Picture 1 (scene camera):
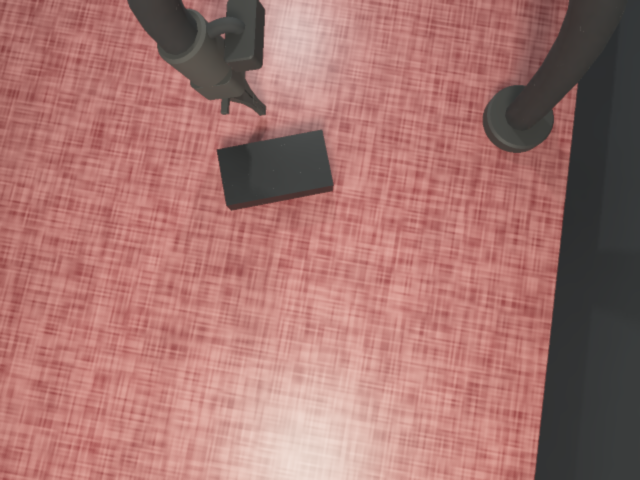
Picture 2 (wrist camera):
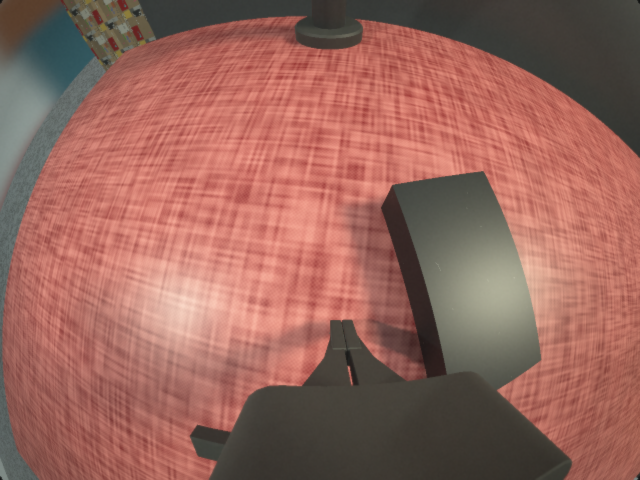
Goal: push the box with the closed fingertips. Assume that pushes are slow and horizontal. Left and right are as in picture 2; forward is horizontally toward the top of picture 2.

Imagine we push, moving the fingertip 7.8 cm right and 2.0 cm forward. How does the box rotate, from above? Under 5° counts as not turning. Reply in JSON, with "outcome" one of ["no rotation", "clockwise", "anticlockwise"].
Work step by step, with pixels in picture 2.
The push goes from (341, 327) to (458, 287).
In picture 2, it goes mostly right.
The center of mass is at (468, 284).
The push's line passes through the center of mass.
Pushing right, through the center of mass, slides it with almost no turn.
Answer: {"outcome": "no rotation"}

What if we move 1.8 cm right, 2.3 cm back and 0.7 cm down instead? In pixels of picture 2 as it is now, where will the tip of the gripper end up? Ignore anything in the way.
(369, 361)

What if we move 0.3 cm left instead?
(335, 327)

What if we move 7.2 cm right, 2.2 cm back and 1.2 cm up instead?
(463, 355)
